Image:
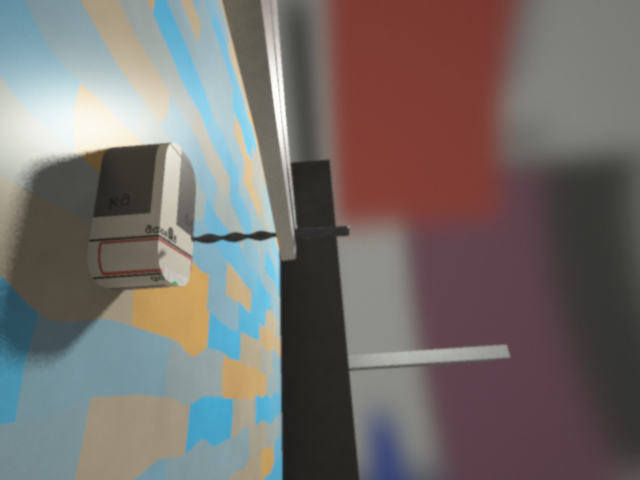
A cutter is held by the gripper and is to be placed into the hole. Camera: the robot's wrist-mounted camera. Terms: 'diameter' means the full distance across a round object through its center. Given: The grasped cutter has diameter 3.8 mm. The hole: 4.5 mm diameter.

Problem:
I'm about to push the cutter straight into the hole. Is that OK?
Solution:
No. Shift the cutter 3 mm up in the image and 2 mm towards the camera. Then guide it straight in.
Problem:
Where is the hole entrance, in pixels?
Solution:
[170, 233]
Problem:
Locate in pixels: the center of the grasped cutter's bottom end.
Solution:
[192, 239]
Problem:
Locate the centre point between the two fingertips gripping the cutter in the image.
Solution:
[289, 246]
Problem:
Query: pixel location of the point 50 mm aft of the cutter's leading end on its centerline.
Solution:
[330, 231]
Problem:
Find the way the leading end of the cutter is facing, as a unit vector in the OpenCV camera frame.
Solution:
[-1.00, 0.05, -0.01]
